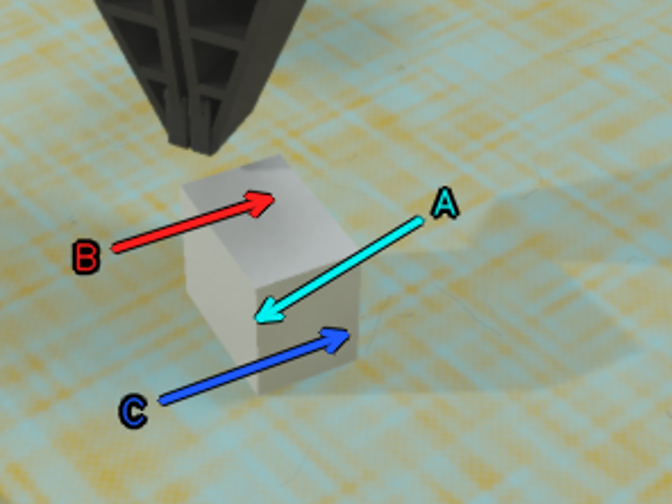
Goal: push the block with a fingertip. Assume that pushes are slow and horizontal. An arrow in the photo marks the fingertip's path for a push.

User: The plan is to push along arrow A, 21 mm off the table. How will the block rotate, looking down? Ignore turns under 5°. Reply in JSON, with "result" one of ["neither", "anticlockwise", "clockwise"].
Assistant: {"result": "clockwise"}
